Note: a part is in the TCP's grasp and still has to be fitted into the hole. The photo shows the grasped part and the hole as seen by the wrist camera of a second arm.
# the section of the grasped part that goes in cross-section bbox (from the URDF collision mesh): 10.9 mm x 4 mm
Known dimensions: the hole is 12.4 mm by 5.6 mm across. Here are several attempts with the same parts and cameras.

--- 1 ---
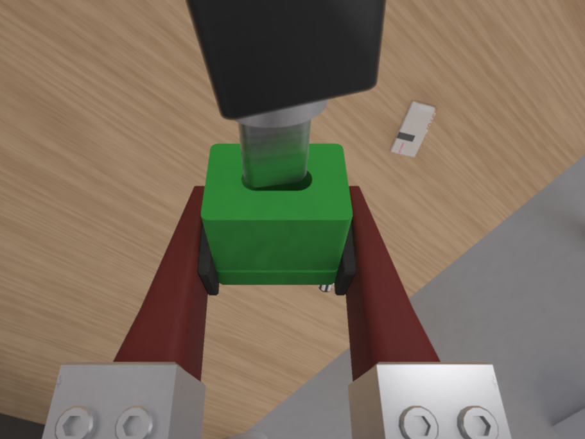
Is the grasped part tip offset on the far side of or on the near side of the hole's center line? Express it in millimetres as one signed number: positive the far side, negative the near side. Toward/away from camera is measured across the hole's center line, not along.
0.0
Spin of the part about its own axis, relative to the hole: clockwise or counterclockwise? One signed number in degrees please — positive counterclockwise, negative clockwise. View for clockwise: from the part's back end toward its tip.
10
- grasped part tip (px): (275, 176)
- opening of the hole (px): (276, 178)
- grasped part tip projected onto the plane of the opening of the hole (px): (275, 178)

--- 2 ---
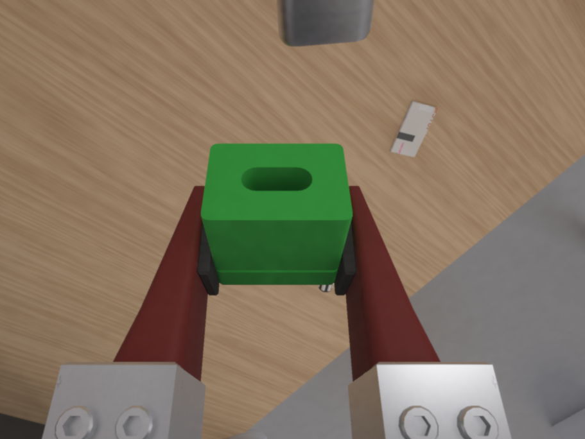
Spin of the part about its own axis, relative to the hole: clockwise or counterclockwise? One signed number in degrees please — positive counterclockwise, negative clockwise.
1
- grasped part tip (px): (324, 35)
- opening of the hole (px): (276, 178)
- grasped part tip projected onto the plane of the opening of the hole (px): (309, 179)

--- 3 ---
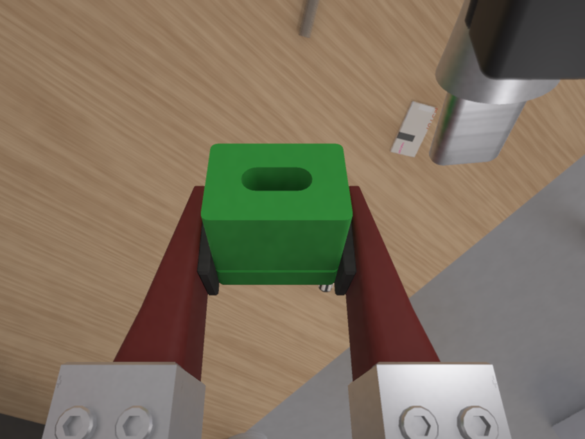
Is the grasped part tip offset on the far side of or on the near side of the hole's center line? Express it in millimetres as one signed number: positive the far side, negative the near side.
10.6
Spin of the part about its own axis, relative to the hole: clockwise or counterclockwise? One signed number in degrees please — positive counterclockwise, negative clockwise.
0
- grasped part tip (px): (462, 154)
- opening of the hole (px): (276, 178)
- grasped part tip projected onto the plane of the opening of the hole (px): (451, 175)
